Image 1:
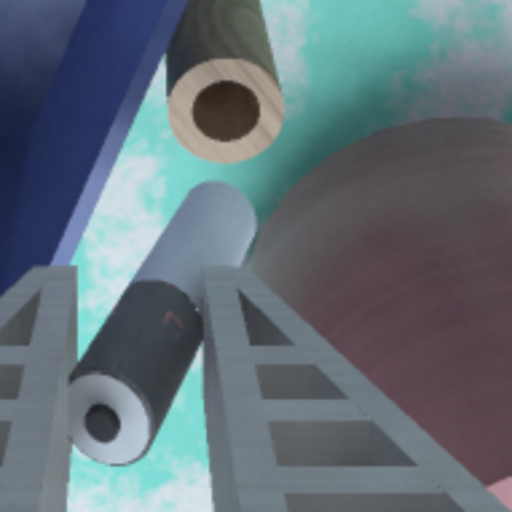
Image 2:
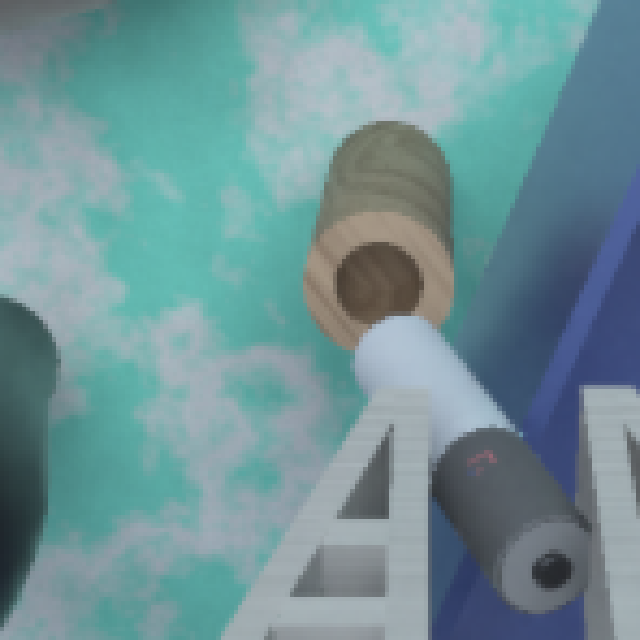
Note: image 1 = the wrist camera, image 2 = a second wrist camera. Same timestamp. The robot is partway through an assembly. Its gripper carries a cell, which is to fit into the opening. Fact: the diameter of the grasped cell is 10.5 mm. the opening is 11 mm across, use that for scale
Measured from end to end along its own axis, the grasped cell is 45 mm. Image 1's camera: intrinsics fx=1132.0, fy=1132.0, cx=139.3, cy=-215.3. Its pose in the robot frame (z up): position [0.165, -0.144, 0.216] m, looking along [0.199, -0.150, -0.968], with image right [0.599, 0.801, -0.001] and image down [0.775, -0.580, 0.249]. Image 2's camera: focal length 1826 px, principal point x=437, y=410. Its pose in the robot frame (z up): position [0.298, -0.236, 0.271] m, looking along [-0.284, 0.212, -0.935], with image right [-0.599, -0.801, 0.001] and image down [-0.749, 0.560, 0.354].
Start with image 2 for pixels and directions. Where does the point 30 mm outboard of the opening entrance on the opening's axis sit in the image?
x=370, y=365
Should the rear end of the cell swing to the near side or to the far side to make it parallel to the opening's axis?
Near side
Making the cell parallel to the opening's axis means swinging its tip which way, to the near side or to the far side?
Far side
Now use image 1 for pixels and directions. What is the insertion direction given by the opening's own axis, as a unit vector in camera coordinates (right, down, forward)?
[0.00, -0.25, 0.97]
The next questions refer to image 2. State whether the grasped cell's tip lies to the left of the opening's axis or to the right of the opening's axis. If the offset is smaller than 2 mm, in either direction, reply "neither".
Right
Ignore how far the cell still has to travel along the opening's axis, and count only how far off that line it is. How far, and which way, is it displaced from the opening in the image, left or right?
3 mm right
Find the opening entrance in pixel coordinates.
x=378, y=284
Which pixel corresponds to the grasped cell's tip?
x=397, y=356
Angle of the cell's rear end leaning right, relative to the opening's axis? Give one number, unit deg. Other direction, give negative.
20
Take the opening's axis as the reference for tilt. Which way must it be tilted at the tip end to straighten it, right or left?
right
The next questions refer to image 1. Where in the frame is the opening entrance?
x=226, y=111
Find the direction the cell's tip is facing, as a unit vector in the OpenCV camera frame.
[0.33, -0.11, 0.94]
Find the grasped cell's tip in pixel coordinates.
x=219, y=216
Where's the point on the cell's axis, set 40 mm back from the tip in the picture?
x=118, y=394
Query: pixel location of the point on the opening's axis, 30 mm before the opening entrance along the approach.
x=242, y=229
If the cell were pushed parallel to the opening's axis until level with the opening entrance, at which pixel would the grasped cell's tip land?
x=208, y=111
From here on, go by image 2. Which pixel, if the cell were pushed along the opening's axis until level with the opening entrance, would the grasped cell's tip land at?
x=402, y=285
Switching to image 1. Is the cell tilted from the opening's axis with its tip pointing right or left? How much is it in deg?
Right, 18 degrees
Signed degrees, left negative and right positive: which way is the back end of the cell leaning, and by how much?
-18°
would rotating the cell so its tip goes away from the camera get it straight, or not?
no
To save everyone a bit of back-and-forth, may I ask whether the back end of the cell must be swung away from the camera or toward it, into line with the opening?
Away
